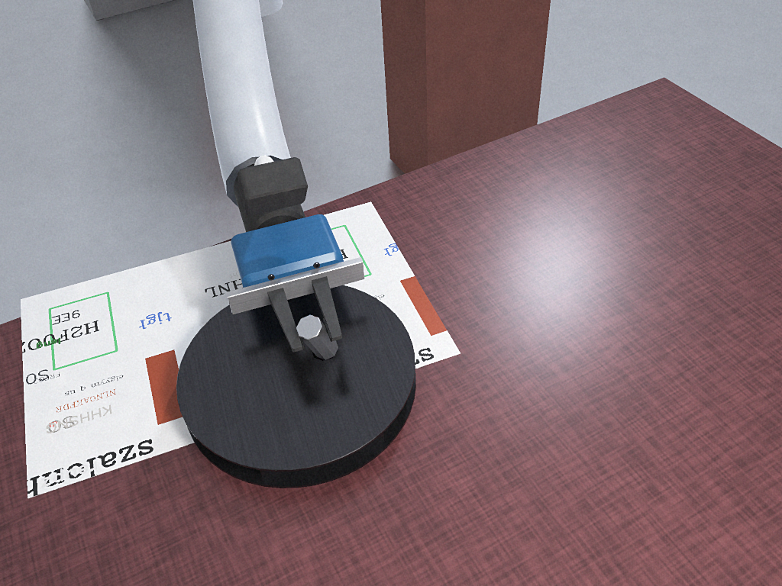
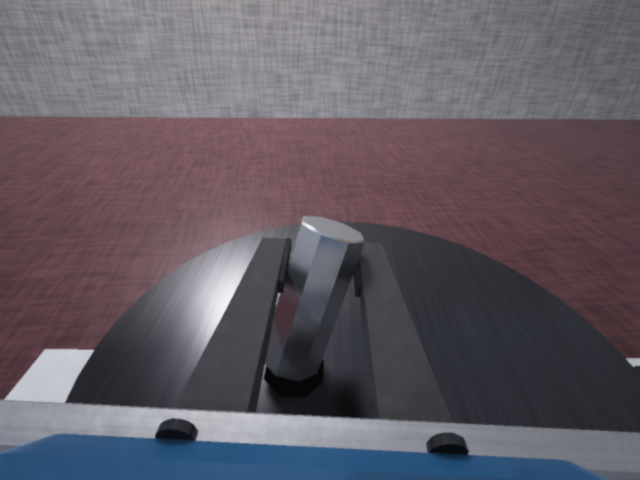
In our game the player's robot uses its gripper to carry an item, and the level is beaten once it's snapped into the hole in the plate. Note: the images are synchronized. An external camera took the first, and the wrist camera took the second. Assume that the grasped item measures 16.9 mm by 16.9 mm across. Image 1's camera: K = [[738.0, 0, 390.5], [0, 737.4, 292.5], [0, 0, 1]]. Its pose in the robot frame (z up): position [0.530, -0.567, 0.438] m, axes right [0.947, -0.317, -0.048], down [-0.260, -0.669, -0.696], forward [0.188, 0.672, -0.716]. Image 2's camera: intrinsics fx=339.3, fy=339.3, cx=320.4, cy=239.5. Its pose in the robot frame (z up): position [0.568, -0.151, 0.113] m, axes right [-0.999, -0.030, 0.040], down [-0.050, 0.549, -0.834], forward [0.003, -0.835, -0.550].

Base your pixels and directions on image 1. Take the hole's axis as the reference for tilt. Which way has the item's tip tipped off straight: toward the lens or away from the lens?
Away from the lens, by 18°.

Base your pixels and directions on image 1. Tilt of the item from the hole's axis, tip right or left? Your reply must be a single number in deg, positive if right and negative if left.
12

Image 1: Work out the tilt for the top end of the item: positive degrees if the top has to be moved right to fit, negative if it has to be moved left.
+12°

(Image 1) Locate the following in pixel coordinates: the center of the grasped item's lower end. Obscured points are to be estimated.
(326, 348)

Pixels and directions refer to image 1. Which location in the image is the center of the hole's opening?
(324, 350)

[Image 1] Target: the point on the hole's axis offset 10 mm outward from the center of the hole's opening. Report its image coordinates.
(322, 341)

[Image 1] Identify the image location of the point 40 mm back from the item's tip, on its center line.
(310, 328)

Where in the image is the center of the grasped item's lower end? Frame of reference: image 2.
(289, 359)

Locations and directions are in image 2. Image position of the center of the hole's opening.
(294, 369)

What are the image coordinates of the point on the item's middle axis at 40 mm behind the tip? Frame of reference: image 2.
(329, 238)

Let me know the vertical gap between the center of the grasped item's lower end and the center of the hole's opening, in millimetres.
3.1 mm

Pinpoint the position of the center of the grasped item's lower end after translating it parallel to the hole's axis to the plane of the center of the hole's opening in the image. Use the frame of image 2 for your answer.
(289, 366)

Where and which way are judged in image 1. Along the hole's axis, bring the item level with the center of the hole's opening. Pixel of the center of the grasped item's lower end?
(326, 351)
